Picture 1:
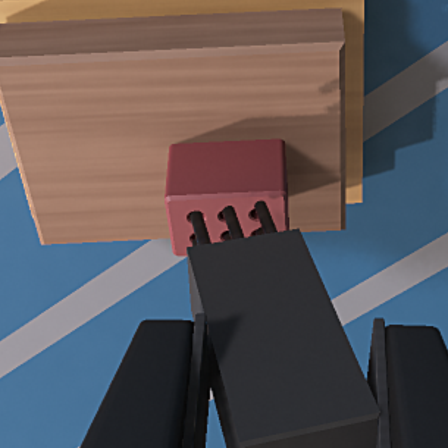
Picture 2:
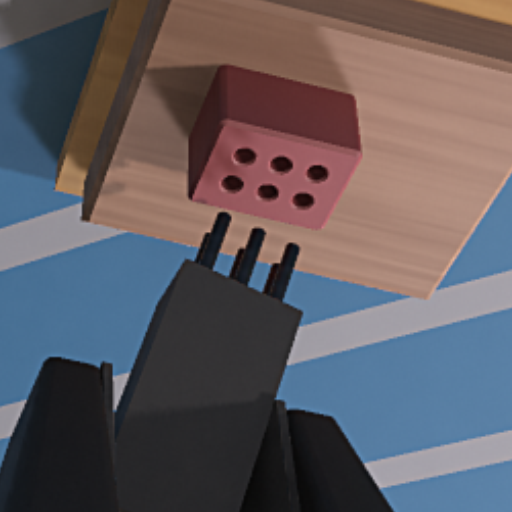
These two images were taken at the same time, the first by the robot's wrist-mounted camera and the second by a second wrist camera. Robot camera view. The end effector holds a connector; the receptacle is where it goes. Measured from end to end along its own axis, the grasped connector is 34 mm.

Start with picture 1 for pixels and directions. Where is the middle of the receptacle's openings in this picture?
[228, 226]

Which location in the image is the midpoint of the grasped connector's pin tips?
[229, 224]

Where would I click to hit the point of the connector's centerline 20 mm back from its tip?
[272, 349]

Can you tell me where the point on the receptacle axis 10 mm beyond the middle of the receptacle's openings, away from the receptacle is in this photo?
[226, 297]

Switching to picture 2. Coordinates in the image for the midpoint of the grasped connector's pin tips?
[251, 242]

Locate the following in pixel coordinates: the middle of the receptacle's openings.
[273, 179]

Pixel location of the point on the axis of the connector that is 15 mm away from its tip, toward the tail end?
[207, 367]

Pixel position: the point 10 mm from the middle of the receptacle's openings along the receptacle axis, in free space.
[277, 253]

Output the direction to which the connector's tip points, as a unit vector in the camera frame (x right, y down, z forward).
[0.35, -0.79, 0.50]

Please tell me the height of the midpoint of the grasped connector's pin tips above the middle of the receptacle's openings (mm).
3.9

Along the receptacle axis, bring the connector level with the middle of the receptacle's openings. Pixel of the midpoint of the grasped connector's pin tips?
[250, 214]

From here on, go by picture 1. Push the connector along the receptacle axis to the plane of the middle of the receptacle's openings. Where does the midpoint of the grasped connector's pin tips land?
[229, 197]

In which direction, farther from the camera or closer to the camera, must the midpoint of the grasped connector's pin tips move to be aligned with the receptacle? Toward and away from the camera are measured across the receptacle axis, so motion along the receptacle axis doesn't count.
farther

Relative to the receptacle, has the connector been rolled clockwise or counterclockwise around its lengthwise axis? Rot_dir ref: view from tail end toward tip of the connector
clockwise

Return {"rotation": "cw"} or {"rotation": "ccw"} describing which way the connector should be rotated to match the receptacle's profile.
{"rotation": "ccw"}

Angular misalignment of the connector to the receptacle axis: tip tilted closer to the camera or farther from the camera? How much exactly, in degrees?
13 degrees farther

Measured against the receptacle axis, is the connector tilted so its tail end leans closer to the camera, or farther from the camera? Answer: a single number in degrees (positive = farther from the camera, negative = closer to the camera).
-13
